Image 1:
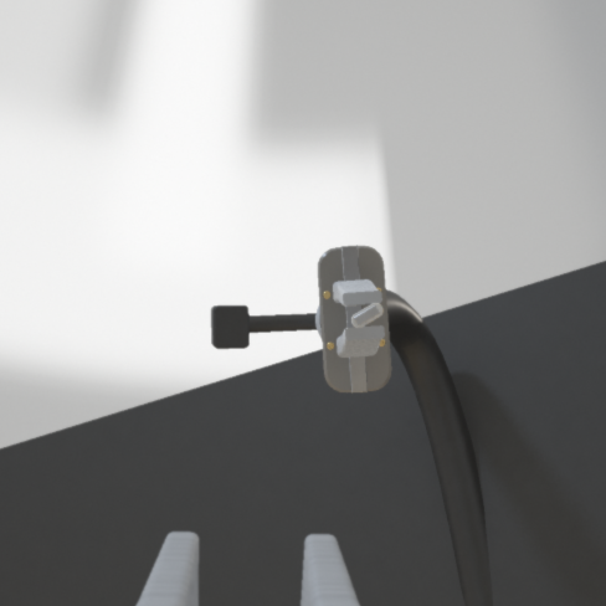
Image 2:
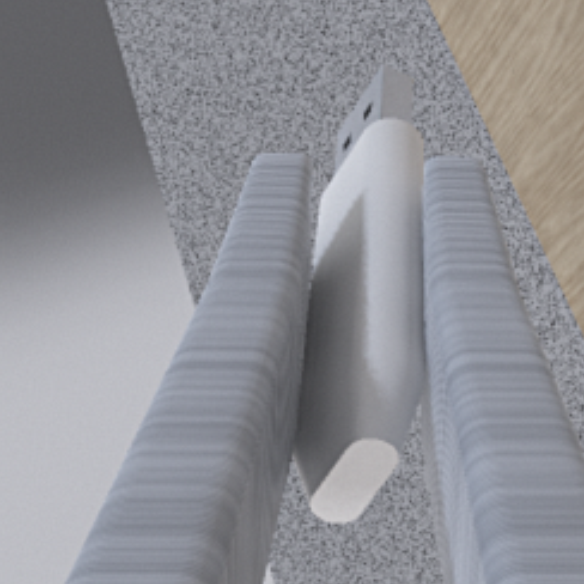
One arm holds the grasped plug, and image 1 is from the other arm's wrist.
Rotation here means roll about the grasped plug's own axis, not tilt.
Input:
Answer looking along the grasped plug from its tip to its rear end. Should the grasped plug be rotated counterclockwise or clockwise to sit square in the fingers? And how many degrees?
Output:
27 degrees clockwise
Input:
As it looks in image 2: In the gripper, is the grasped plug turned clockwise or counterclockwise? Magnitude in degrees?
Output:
27 degrees clockwise
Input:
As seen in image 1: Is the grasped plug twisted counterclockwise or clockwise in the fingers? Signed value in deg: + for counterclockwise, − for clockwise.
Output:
+27
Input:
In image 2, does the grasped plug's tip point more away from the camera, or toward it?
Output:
away
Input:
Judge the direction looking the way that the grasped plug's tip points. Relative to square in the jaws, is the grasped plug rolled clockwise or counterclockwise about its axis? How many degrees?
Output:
27 degrees clockwise
